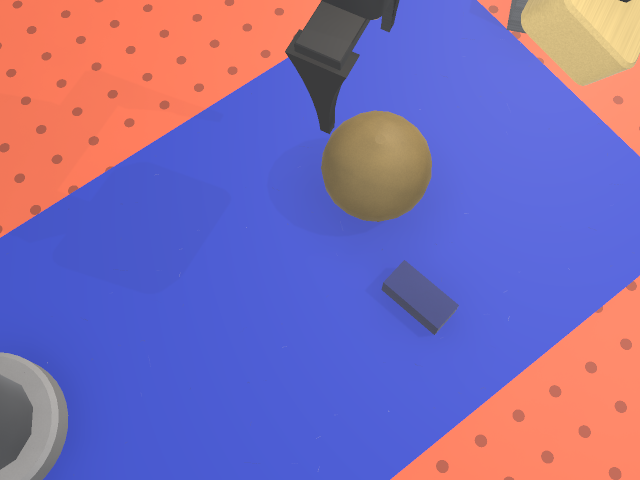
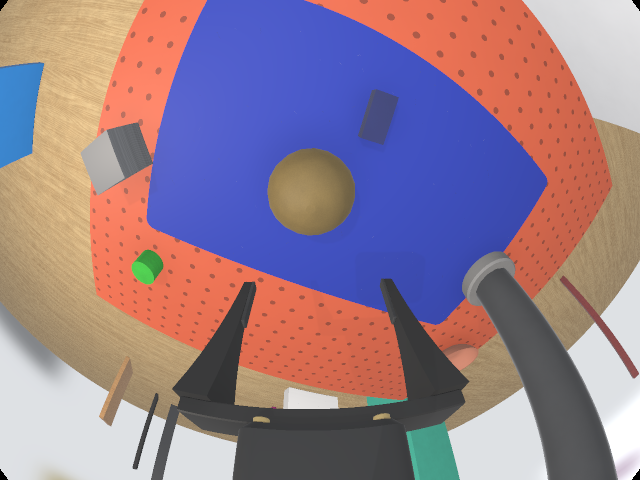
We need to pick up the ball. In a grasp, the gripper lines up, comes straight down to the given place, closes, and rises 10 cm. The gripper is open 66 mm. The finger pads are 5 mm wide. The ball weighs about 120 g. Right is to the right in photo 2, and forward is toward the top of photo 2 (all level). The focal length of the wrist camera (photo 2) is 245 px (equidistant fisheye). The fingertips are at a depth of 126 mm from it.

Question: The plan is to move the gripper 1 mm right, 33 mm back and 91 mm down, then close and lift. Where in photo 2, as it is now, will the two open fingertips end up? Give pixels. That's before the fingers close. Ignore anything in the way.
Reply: [281, 246] and [354, 244]

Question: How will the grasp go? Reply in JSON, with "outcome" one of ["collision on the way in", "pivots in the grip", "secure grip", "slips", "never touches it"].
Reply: {"outcome": "never touches it"}

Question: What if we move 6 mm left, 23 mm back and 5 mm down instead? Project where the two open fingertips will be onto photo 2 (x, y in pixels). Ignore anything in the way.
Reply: [253, 307] and [362, 305]

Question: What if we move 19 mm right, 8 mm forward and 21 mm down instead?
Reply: [293, 251] and [404, 248]

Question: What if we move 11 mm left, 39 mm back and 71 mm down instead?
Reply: [266, 264] and [343, 263]

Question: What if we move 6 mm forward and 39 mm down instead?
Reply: [266, 237] and [367, 235]
